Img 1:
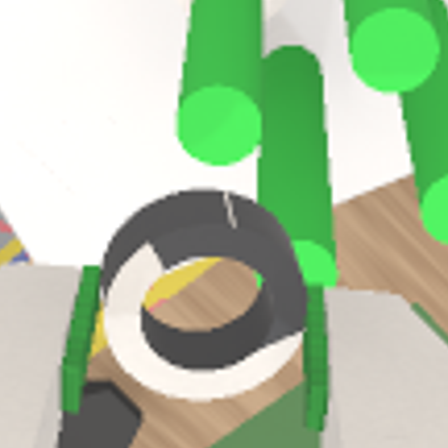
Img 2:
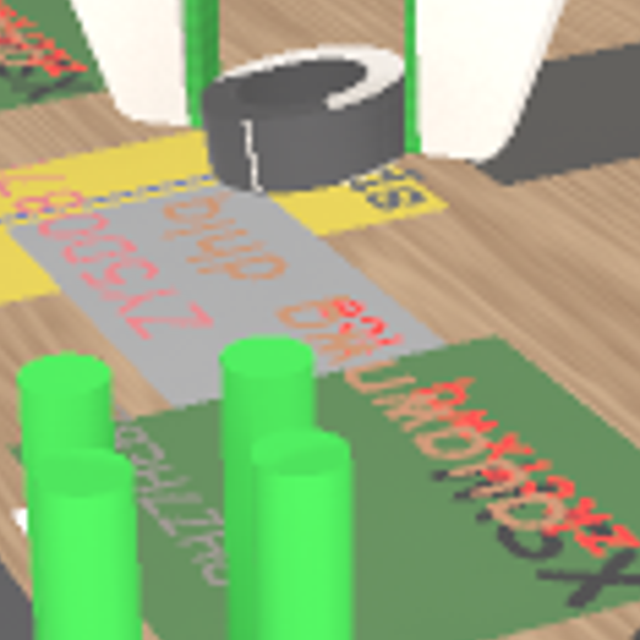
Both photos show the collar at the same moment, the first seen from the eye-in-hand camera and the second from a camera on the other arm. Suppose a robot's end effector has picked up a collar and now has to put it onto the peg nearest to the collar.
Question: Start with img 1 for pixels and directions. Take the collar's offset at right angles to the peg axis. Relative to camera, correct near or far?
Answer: Near
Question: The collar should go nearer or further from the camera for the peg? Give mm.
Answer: Nearer, 1.7 mm.
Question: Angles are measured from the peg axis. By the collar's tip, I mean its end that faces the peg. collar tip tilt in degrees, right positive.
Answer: -8.5
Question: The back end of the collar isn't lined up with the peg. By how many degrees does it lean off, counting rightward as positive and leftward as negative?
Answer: +8.5°
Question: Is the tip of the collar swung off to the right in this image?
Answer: No.
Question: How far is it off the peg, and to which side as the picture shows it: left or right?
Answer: 0.8 mm to the left
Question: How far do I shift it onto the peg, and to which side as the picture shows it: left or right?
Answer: 0.8 mm to the right
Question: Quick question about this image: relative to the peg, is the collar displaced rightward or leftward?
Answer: It's displaced leftward.
